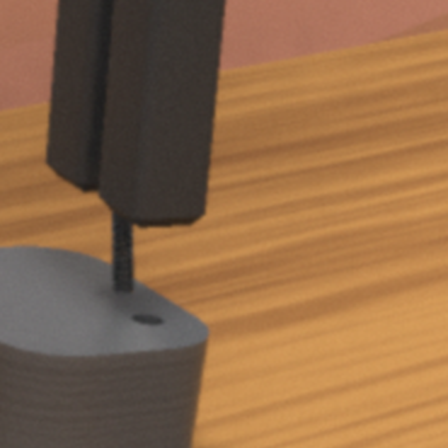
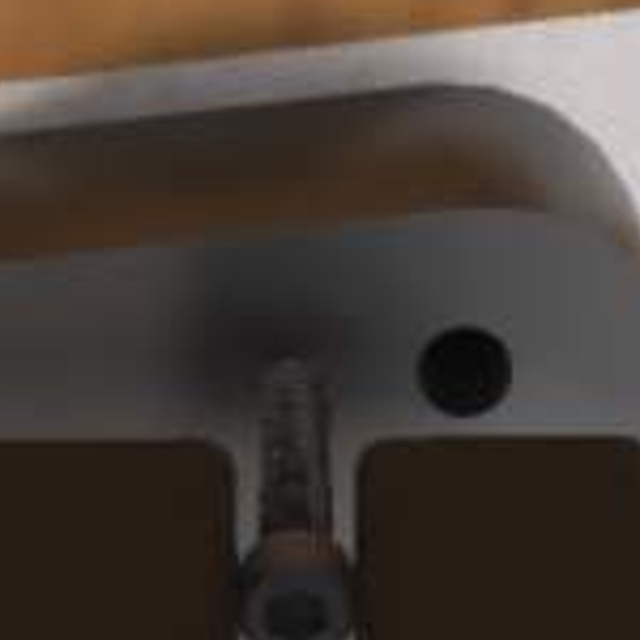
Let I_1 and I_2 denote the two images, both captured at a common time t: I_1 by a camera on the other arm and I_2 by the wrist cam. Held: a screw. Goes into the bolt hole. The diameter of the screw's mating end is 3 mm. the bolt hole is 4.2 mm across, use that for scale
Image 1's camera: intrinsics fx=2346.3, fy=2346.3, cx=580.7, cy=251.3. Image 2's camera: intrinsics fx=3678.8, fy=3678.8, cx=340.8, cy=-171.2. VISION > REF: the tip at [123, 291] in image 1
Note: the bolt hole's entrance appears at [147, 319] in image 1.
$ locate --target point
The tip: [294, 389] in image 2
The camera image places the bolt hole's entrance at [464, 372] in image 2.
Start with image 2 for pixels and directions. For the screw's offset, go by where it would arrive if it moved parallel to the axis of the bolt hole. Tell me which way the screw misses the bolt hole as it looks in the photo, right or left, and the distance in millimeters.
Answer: Left, 7.3 millimeters
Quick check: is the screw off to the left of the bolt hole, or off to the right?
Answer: It's off to the left.
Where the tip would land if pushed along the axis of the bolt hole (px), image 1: [121, 300]
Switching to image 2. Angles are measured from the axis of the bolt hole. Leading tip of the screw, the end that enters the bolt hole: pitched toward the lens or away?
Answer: Toward the lens
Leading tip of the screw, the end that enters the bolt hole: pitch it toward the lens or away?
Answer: Away
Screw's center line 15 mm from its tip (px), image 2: [296, 576]
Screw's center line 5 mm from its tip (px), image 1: [122, 255]
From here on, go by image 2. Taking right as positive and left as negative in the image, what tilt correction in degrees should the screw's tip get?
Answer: -3°
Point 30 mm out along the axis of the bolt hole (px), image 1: [179, 97]
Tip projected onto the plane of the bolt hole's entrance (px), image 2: [293, 378]
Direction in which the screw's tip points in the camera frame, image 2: [-0.01, -0.34, 0.94]
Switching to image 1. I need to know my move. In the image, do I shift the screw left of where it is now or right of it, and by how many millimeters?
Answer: Right of it, 3.6 mm
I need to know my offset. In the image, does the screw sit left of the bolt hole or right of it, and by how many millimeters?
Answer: Left of it, 3.6 mm
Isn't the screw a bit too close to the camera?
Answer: No
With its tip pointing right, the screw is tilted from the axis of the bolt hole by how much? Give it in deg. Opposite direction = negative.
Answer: 8
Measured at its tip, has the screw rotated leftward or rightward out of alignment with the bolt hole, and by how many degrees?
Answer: Rightward, 8°
